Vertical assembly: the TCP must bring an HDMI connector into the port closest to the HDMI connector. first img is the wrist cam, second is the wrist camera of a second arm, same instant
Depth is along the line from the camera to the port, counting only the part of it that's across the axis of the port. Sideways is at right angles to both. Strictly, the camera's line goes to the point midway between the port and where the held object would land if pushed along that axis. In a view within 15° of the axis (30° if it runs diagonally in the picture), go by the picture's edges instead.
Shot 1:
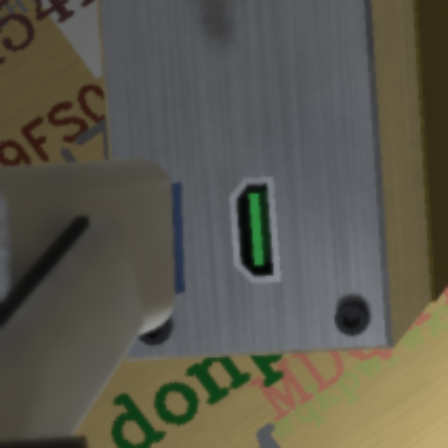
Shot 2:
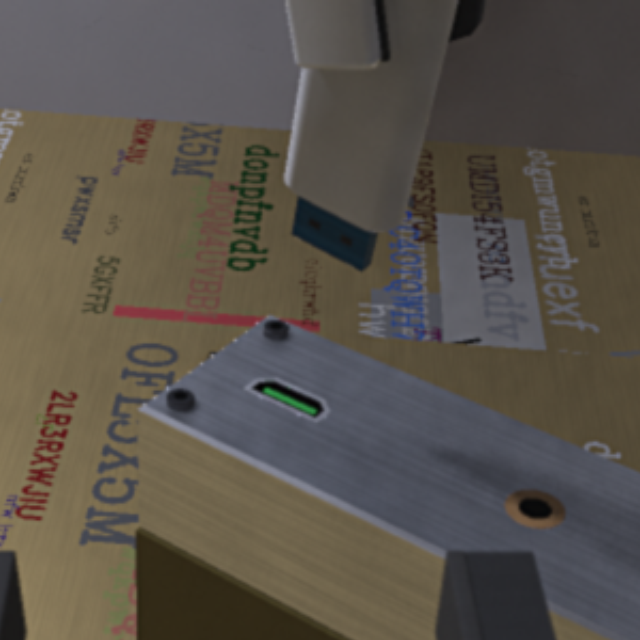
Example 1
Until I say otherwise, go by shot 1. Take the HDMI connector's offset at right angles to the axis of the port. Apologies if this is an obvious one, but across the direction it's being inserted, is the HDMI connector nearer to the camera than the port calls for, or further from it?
nearer
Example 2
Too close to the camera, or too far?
Too close.
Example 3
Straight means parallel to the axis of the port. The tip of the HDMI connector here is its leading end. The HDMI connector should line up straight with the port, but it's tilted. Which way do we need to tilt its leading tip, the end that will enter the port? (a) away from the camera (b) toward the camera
b
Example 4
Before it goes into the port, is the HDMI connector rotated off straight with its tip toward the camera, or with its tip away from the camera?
It's rotated with its tip away from the camera.
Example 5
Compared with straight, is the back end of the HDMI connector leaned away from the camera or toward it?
Toward the camera
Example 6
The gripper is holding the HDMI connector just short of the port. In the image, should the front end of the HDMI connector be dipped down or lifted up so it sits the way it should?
up
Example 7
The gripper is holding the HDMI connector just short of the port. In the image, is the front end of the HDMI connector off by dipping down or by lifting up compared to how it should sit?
down
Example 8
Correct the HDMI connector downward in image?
Yes
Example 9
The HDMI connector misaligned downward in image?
No
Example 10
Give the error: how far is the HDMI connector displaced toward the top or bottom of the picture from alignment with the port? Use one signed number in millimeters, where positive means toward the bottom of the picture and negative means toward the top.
-5.2 mm
